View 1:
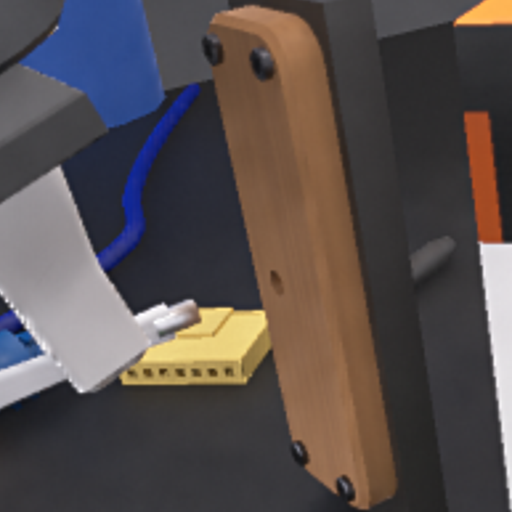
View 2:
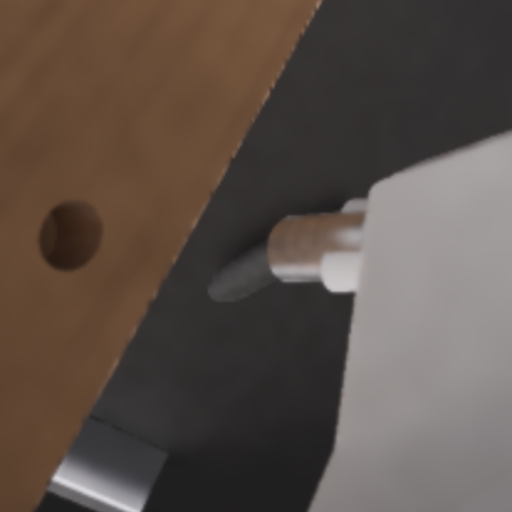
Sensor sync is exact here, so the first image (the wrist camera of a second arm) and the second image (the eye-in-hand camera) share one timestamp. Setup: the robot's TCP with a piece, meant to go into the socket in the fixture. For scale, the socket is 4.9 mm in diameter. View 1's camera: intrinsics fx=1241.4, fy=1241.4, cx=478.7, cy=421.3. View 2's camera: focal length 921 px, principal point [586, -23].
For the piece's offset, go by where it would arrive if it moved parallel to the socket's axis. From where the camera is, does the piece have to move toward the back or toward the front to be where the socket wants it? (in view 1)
front
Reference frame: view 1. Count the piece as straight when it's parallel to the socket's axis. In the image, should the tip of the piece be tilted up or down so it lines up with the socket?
down
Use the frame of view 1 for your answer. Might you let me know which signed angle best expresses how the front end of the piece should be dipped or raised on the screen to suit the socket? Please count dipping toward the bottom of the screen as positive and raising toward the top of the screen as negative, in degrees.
+2.2°
